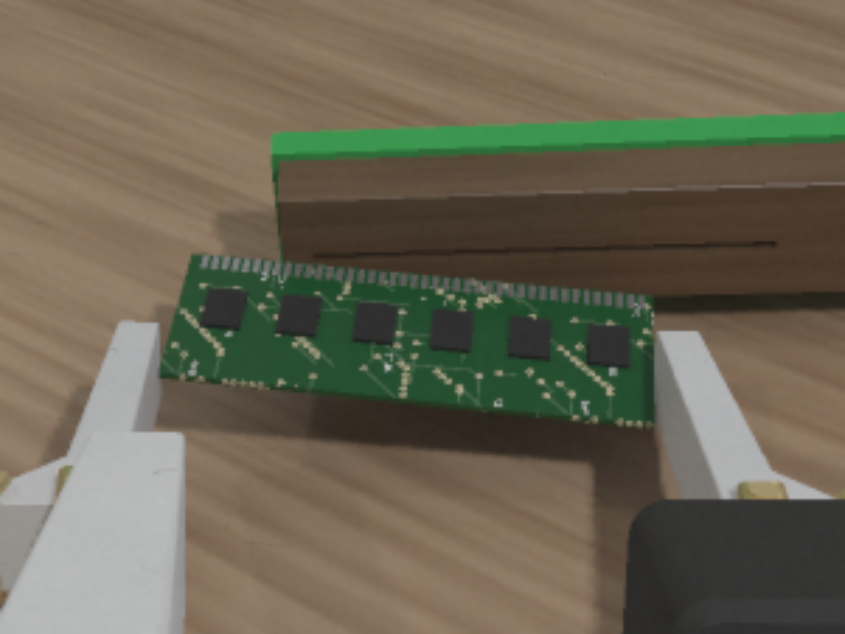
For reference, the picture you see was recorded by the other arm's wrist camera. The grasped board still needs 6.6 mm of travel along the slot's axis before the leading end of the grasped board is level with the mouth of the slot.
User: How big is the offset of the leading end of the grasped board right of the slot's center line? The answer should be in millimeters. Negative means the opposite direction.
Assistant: -24

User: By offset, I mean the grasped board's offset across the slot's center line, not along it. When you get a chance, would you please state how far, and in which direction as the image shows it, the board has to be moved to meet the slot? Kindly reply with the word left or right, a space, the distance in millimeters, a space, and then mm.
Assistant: right 24 mm

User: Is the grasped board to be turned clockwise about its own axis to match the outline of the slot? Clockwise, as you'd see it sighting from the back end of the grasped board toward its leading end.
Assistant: No

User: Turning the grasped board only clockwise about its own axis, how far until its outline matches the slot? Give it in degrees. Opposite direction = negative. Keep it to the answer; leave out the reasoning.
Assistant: -4

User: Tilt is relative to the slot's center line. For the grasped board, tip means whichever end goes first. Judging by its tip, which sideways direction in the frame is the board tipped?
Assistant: Right

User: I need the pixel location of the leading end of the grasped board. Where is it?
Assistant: (417, 276)

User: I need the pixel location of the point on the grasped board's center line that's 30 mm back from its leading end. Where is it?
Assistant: (402, 392)

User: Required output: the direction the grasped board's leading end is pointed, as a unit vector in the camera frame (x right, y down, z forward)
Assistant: [0.16, -0.67, 0.72]

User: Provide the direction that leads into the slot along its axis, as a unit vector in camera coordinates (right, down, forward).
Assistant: [0.05, -0.67, 0.74]

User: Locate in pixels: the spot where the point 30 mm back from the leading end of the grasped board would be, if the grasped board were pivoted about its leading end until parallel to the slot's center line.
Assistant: (421, 392)

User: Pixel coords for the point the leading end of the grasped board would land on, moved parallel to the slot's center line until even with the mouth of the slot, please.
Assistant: (417, 253)
